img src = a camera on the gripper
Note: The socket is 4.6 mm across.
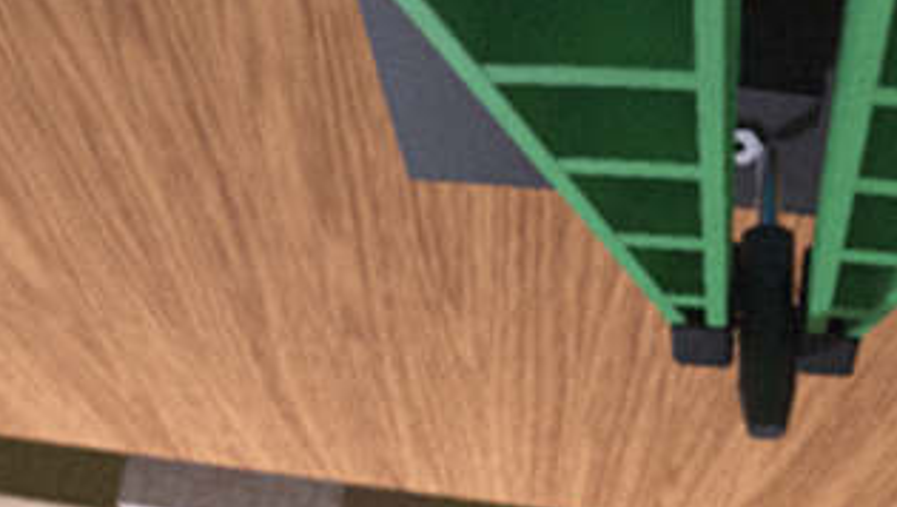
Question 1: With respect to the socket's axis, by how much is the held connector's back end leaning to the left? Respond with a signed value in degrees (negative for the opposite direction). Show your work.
Tip at (769, 152)
50 mm back along its center line: (766, 414)
If it were straight, that would be at (746, 413)
The difference has a component of 19.8 px to the right
At about 6.48 px/mm, that's 19.8 / 6.48 = 3.1 mm
Its back end leans asin(3.1 / 50) = 4° that way, so its tip points to the left
=> -4

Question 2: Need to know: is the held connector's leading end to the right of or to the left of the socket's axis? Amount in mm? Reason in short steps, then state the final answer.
Tip at (769, 152), socket at (732, 146)
Gap along the axis ≈ 0.2 mm
Pushed straight in, it lands at (769, 151)
Its miss has a component of 36.5 px to the right
Scale that way ≈ 5.74 px/mm
Offset = 36.5 / 5.74 = 6.4 mm
=> Right, 6.4 mm

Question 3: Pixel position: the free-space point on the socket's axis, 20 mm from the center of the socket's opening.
(722, 242)
